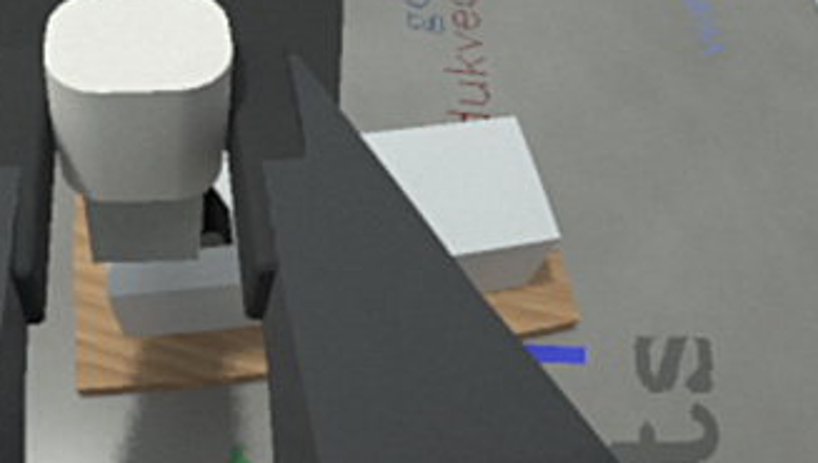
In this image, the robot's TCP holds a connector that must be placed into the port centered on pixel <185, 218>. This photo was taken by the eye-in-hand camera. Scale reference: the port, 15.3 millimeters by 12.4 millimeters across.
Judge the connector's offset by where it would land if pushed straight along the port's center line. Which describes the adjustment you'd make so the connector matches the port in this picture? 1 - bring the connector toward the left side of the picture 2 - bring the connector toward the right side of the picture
2

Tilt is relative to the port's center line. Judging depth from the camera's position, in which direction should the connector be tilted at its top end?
Toward the camera's position

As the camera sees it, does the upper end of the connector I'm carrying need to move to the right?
No

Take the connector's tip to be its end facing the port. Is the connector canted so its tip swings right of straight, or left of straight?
Left

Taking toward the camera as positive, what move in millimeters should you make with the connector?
-9.6 mm

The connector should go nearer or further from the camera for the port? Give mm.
Further, 9.6 mm.

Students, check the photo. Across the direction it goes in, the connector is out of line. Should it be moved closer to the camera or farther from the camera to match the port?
Farther
